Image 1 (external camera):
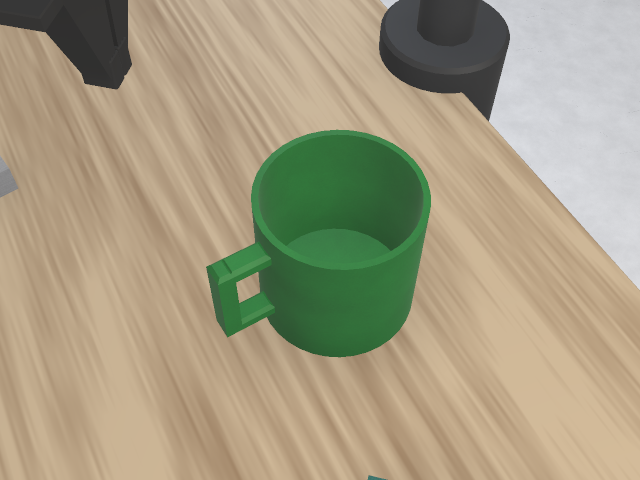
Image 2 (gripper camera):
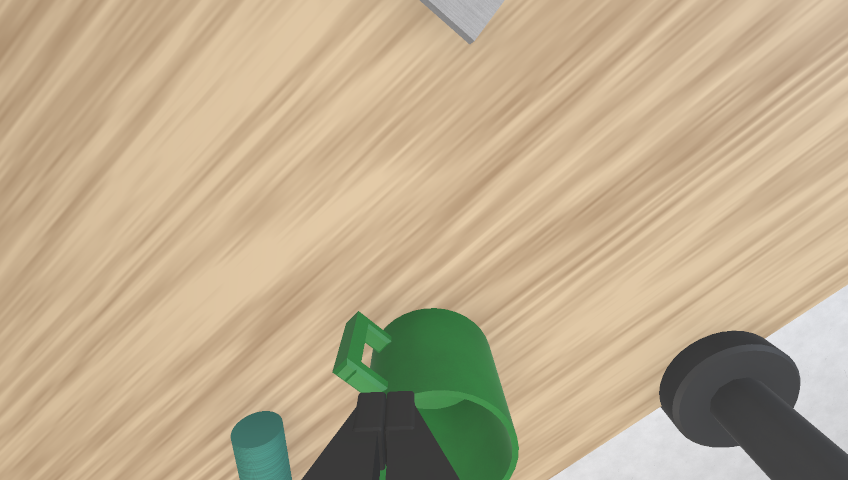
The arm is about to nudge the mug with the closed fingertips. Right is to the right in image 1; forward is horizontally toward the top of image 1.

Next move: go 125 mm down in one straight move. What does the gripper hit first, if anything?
Nothing
